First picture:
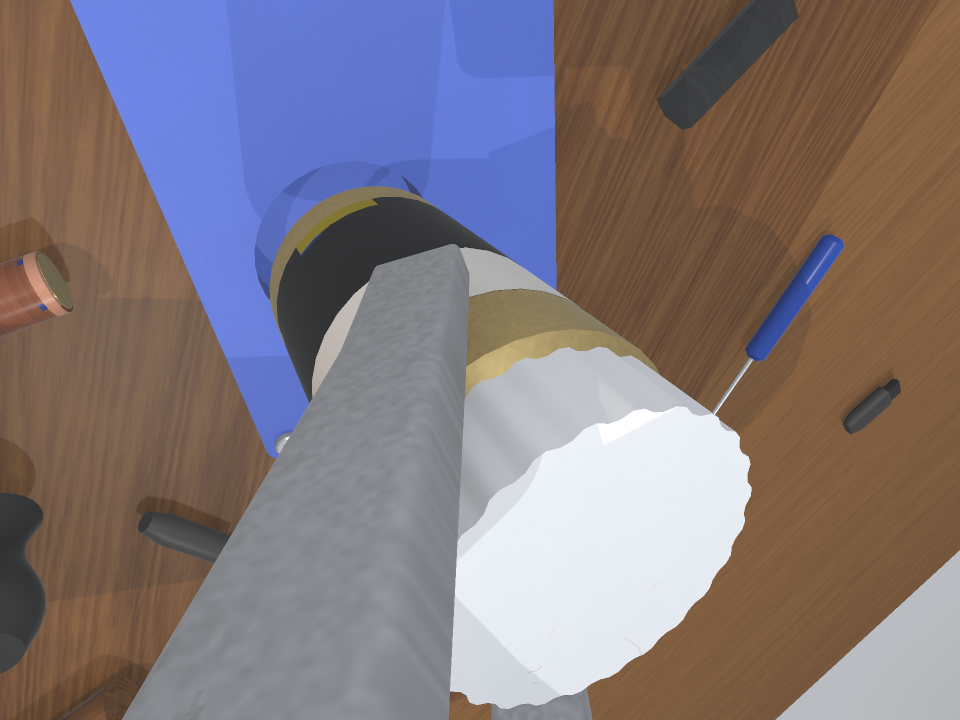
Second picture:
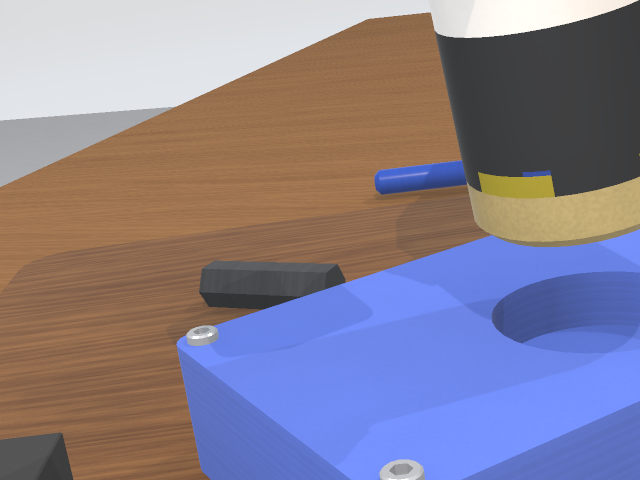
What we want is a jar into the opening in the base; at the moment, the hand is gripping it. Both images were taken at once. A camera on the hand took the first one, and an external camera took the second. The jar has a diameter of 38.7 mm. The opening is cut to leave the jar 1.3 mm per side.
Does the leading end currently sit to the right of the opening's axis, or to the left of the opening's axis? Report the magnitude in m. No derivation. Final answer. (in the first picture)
0.0021 m left

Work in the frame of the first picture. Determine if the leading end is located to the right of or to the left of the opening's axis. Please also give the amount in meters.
0.0021 m left

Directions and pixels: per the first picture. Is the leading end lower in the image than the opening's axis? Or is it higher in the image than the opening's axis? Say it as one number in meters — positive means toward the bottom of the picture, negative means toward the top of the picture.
-0.0041

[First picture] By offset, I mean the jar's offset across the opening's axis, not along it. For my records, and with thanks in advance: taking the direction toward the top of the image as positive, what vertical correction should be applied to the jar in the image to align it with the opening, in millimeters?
-4.1 mm

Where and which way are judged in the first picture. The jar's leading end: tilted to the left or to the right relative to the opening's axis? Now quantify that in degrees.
1° right

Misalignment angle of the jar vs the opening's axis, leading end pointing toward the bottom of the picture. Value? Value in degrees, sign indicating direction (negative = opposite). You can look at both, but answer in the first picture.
7

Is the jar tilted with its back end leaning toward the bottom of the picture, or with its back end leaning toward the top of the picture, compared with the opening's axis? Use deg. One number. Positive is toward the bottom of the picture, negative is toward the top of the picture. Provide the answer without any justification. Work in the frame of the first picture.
-7

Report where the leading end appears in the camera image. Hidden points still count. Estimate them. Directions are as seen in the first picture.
[370, 283]

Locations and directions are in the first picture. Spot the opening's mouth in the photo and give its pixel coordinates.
[350, 252]

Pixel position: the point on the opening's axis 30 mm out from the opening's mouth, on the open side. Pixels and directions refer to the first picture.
[396, 318]

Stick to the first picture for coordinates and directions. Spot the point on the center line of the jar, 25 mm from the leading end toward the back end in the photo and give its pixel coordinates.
[414, 337]

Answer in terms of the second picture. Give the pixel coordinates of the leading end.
[579, 206]

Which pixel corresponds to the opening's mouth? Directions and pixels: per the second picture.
[598, 308]

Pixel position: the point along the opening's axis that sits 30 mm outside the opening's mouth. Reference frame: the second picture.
[588, 159]

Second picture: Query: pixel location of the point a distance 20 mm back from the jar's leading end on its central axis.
[562, 103]

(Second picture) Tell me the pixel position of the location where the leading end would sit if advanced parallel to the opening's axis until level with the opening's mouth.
[587, 317]

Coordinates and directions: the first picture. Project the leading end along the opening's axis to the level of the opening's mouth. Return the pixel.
[338, 238]
